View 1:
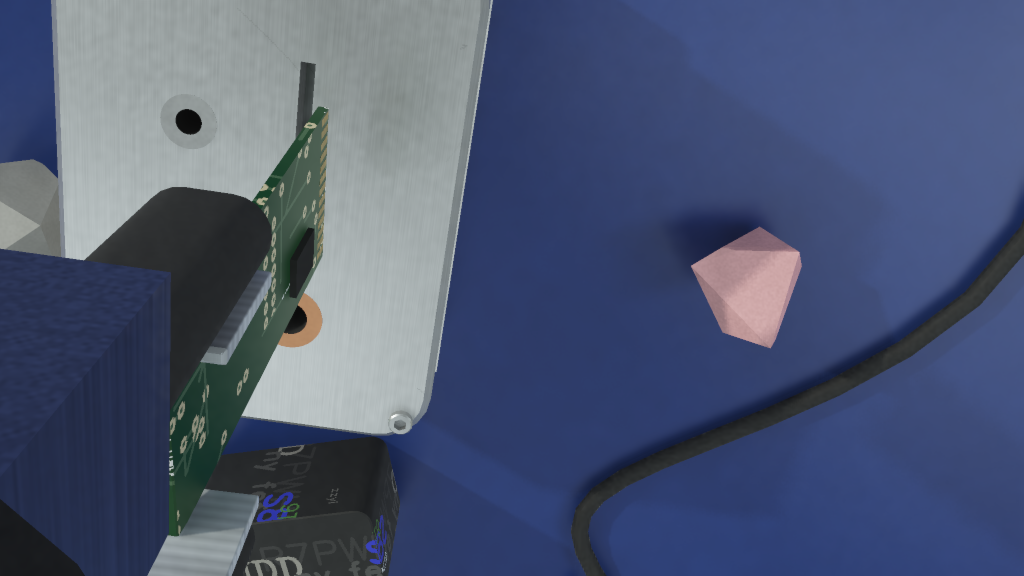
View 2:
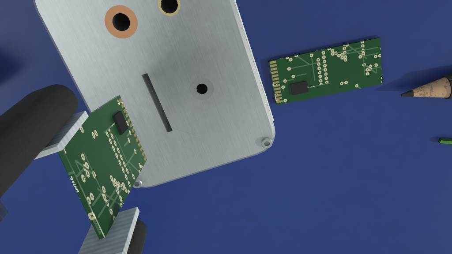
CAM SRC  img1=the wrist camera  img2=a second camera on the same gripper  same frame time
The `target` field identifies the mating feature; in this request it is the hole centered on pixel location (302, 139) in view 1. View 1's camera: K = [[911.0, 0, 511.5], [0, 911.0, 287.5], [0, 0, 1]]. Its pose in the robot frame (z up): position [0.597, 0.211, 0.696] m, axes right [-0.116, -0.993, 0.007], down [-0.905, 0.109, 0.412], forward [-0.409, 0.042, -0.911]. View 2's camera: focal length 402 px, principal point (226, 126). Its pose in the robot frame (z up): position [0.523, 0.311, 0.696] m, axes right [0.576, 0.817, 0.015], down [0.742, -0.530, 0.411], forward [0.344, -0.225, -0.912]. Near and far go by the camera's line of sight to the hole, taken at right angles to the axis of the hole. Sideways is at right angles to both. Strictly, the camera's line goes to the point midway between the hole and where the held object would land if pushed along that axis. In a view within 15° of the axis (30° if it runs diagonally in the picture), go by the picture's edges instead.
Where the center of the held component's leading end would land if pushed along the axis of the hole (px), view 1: (342, 148)

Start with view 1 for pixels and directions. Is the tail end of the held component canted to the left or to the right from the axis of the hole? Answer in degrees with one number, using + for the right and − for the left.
-6
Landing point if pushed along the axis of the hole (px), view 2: (141, 108)

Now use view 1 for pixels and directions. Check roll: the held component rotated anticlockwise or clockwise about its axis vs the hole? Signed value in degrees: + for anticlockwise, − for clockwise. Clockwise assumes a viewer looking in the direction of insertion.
0

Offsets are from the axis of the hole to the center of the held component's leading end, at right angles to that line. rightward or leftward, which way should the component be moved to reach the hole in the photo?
leftward

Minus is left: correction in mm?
-7.1 mm
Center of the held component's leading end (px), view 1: (320, 184)
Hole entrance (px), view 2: (157, 103)
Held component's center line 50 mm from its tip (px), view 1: (205, 382)
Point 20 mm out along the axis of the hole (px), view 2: (150, 122)
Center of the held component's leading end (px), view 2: (131, 128)
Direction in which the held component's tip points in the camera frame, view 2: [-0.03, -0.23, 0.97]
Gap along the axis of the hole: 2.12 cm

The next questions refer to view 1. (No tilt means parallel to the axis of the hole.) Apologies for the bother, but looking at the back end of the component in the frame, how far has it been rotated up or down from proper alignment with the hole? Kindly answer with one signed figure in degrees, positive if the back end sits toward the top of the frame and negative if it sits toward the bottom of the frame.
-9°

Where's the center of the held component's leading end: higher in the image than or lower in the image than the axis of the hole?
Lower

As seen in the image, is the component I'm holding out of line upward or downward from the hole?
downward
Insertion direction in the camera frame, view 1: [-0.01, -0.41, 0.91]
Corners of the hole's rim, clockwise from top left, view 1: (300, 61), (315, 63), (304, 213), (290, 211)
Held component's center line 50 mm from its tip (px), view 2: (93, 172)
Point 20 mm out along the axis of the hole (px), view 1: (277, 172)
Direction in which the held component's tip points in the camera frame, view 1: [0.09, -0.55, 0.83]
